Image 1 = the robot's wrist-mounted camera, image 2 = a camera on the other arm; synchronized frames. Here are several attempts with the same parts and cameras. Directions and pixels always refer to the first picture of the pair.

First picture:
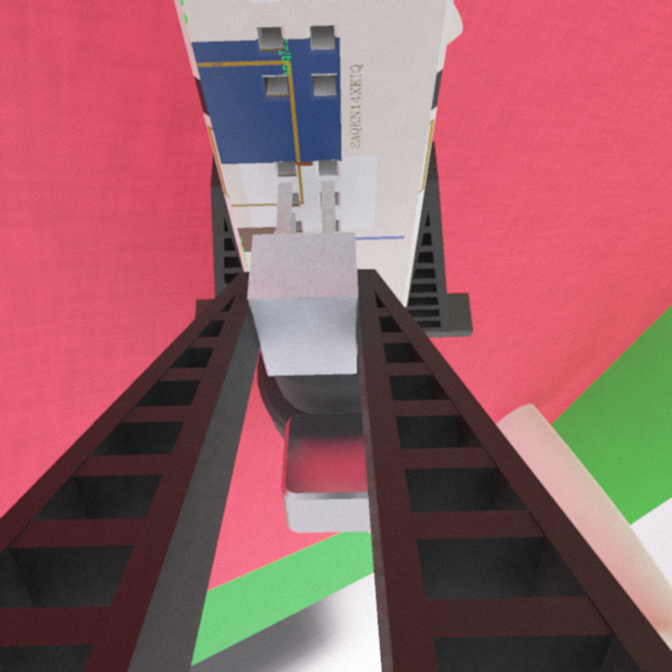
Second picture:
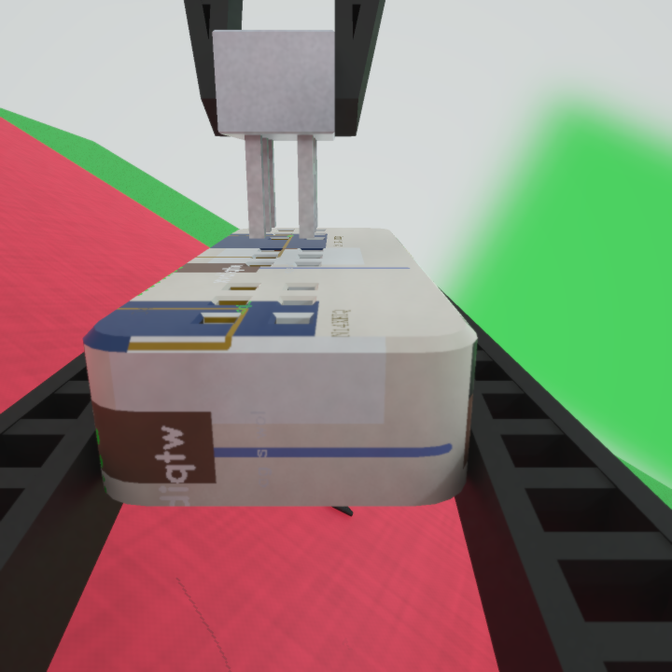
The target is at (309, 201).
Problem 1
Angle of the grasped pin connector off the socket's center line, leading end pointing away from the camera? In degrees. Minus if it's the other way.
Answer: 0
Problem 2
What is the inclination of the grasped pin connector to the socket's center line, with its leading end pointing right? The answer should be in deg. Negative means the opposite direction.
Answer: 0
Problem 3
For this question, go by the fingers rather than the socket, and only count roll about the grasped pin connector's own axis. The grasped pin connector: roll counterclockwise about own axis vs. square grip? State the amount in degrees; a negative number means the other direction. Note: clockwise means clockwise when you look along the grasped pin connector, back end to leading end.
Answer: 0
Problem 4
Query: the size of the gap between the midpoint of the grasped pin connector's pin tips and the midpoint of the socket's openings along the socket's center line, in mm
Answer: 4.4 mm

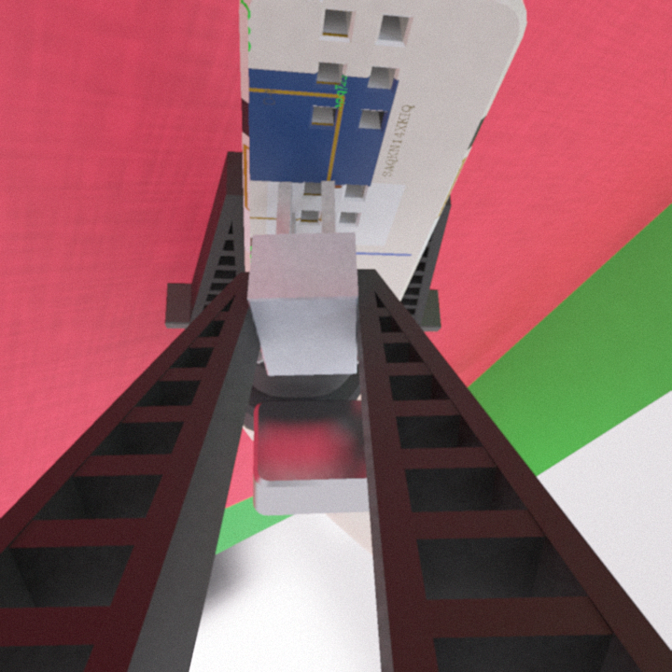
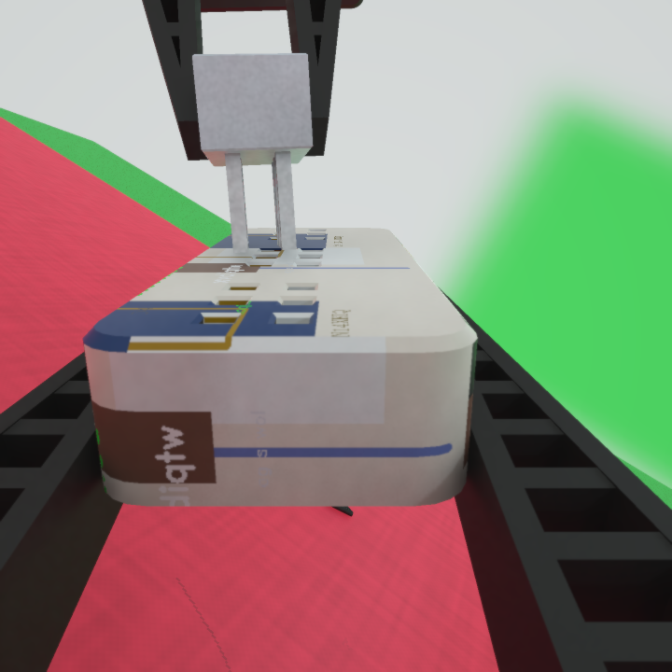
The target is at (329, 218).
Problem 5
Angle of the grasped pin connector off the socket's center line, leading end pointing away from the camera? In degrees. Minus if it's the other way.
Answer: 5
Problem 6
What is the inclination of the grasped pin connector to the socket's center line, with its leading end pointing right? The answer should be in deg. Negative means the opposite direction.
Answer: 2
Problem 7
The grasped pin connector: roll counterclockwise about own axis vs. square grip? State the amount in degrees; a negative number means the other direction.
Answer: 0
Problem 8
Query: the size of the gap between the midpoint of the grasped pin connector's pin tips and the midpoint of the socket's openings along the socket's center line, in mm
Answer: 1.2 mm

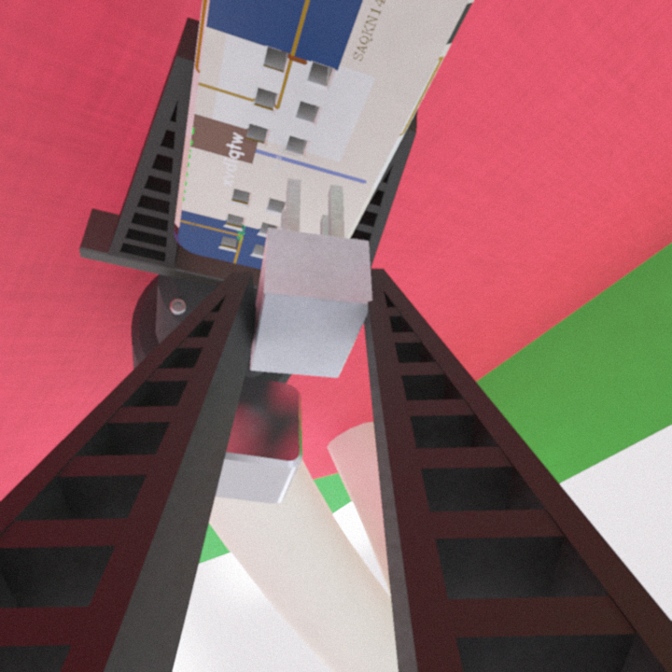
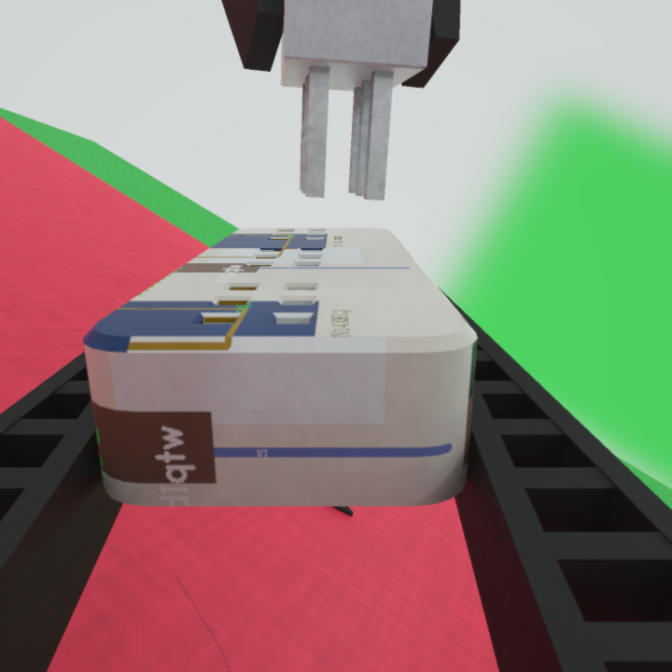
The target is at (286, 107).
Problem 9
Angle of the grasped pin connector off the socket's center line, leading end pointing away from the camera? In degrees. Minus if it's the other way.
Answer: -1
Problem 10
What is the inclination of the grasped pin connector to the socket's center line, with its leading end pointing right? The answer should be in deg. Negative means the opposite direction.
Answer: -3
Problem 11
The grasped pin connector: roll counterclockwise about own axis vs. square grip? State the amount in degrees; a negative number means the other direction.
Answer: -13
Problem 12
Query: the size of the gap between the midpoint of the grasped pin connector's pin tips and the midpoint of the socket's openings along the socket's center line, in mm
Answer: 11.4 mm
